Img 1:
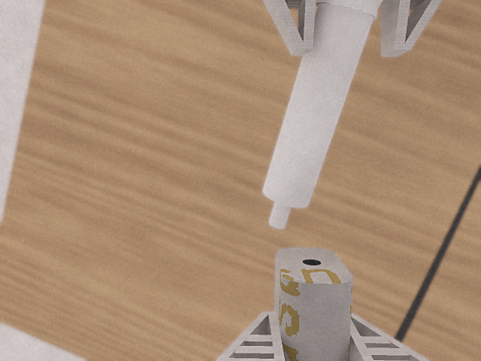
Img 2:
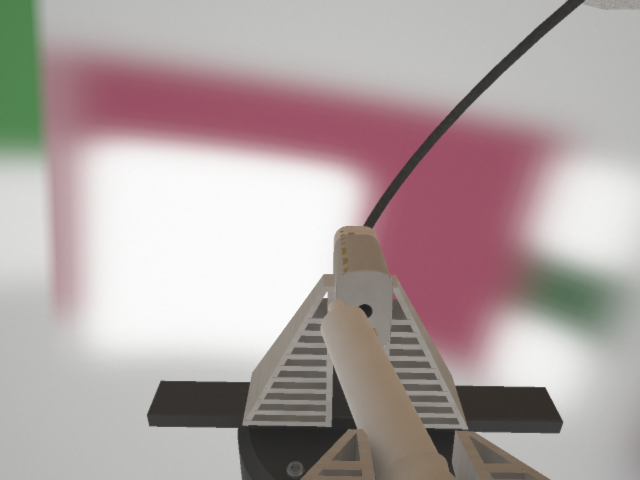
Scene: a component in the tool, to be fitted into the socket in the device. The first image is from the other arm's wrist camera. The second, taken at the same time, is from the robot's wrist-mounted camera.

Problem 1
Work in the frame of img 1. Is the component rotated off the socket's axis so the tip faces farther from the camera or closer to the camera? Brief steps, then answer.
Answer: If it were straight, the component would be seen about 76° from end-on
It's seen about 67° from end-on
Its rear end leans 76 - 67 = 9° closer to the camera, so its tip points farther from the camera
Final answer: farther

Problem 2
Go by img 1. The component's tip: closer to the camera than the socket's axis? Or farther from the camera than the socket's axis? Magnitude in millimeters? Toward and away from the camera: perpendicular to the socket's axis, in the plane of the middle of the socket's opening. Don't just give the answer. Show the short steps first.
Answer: Img 1: tip at (276, 224), socket at (311, 262)
Img 2: tip at (335, 306), socket at (364, 311)
Let g be the gap along the axis, d the offset away from img 1's camera, and s the offset to the right in img 1
s ≈ -7.8 mm
In img 1 it looks 7.5 mm out along the axis: 0.95 g + 0.32 d + 0.02 s = 7.5
In img 2 it looks -2.2 mm out along the axis: 0.43 g - 0.85 d + 0.3 s = -2.2
Solving: g = 6.9 mm, d = 3.3 mm
Final answer: 3.3 mm farther

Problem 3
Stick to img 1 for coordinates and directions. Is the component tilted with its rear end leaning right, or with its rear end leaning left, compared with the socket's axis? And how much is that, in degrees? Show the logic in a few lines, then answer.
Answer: Tip at (276, 224)
30 mm back along its center line: (320, 90)
If it were straight, that would be at (279, 86)
The difference has a component of 40.3 px right
At about 4.96 px/mm, that's 40.3 / 4.96 = 8.1 mm
Its rear end leans asin(8.1 / 30) = 16° that way, so its tip points left
Final answer: 16° right
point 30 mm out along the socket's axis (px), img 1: (316, 118)
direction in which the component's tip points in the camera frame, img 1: [-0.26, 0.92, 0.31]
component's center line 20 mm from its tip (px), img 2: (362, 366)
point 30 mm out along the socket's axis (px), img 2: (376, 381)
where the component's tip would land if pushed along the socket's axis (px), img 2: (335, 294)
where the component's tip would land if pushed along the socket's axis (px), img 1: (275, 255)
